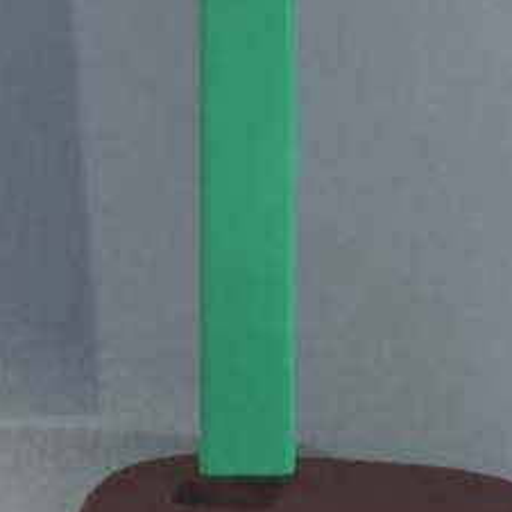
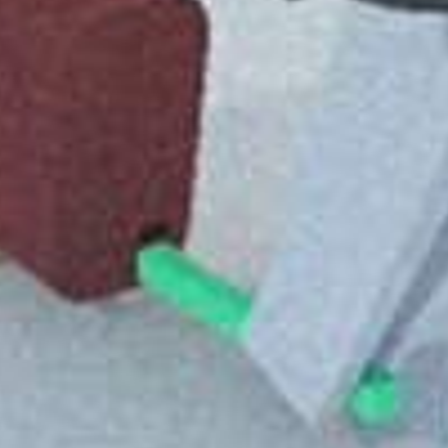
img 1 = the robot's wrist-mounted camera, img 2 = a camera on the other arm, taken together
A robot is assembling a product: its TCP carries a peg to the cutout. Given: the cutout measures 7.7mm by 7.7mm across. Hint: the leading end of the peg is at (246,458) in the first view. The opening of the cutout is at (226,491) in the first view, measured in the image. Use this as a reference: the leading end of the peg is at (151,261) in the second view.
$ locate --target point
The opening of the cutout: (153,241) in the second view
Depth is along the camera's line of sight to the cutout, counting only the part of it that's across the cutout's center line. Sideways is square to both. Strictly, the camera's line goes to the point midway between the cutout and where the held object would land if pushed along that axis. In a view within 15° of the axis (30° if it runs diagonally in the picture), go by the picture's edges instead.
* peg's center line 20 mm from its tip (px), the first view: (246,198)
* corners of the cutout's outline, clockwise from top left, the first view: (181,471), (282,478), (273,511), (167,503)
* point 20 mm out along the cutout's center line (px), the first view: (236,224)
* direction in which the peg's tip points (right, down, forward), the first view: [0.00, 0.99, 0.15]
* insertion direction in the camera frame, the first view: [-0.04, 0.99, 0.11]
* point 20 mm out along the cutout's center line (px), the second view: (215,284)
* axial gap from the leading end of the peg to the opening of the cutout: 1 mm
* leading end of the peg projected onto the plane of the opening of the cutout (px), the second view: (147,258)
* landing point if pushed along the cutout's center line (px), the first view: (246,477)
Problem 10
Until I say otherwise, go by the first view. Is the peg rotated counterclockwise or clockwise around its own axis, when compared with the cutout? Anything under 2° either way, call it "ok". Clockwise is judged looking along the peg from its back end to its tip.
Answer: counterclockwise
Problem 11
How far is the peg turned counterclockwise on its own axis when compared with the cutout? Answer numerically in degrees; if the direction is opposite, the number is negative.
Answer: 6
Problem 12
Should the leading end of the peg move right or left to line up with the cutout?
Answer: left
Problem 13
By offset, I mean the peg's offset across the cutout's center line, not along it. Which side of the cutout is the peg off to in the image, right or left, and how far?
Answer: Right, 1 mm
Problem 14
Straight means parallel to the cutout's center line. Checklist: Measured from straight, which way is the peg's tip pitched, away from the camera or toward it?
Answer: The tip is pitched 2° away from the camera.
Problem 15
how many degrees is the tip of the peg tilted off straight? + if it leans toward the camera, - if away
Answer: -2°
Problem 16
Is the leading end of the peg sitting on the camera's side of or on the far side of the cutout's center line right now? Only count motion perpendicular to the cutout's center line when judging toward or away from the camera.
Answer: far side
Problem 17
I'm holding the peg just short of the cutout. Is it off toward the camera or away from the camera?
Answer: It's off away from the camera.
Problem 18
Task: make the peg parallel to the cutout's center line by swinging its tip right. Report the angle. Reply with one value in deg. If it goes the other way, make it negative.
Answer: -2
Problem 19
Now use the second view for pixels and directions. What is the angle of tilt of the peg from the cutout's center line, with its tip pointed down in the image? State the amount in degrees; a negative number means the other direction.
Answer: 3
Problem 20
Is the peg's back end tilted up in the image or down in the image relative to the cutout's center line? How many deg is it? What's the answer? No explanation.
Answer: 3° up
